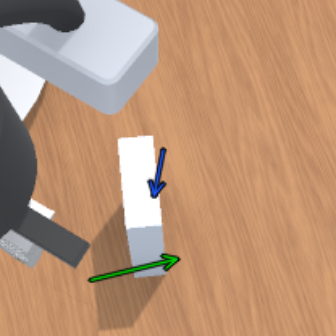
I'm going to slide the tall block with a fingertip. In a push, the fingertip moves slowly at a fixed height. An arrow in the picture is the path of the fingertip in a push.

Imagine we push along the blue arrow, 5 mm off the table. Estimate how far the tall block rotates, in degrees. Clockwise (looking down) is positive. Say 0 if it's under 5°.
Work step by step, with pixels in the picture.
The push goes from [163, 149] to [154, 195].
In the picture, it goes mostly down.
The center of mass is at [143, 209]. Projected to the push's height, it's at [146, 232].
The push's line passes through the center of mass.
Pushing down, through the center of mass, slides it with almost no turn.
Answer: 0
